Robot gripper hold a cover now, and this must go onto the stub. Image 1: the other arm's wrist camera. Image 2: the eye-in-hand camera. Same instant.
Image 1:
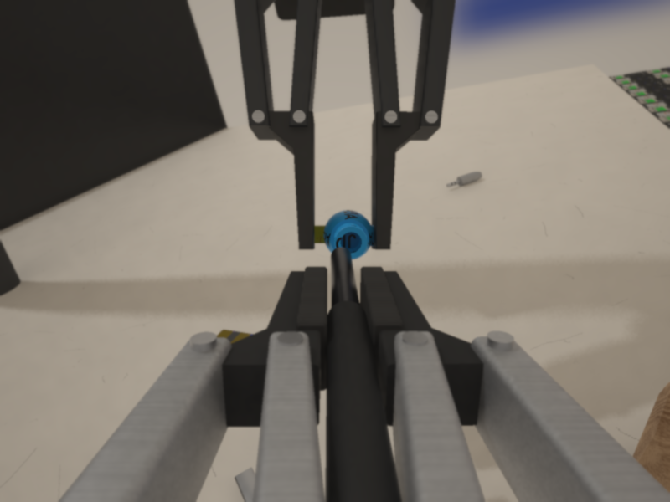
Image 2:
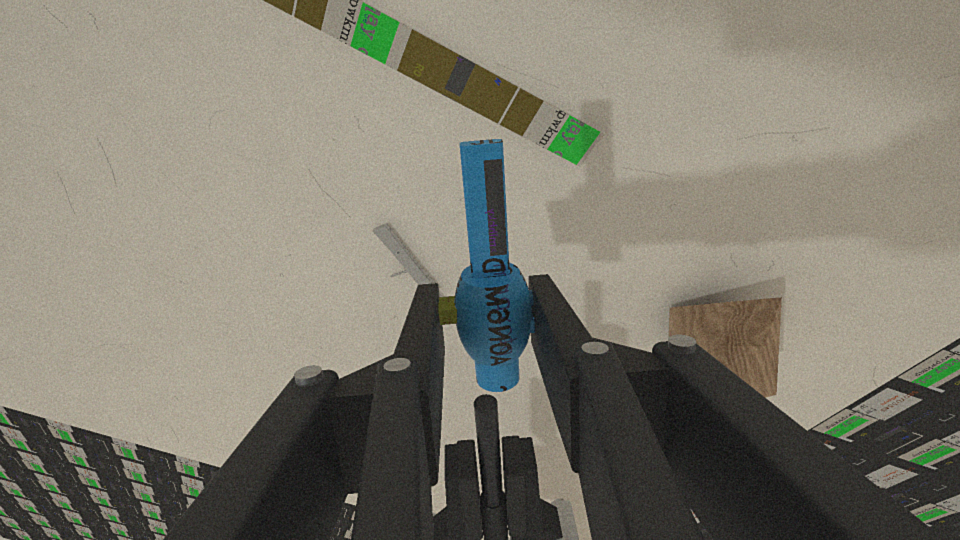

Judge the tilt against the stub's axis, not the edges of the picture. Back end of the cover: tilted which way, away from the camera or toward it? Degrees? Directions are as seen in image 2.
Away from the camera, 7°
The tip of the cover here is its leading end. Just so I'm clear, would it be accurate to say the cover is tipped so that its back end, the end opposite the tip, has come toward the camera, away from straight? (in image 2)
No
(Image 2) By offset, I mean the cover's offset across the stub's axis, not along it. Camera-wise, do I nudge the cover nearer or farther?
farther
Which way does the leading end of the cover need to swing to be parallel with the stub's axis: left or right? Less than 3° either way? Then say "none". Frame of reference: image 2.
none
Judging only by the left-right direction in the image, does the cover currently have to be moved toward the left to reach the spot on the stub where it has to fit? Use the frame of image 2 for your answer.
Yes
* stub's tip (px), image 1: [341, 257]
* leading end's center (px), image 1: [351, 242]
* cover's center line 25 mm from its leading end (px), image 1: [347, 233]
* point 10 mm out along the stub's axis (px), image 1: [340, 248]
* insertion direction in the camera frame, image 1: [0.01, 0.28, -0.96]
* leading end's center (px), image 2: [497, 378]
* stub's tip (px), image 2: [485, 403]
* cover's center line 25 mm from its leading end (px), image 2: [492, 300]
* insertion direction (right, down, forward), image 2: [0.06, 0.83, 0.56]
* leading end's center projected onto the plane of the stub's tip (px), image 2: [499, 407]
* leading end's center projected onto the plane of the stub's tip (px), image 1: [352, 251]
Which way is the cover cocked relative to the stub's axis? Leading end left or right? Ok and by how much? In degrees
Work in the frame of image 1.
1° right
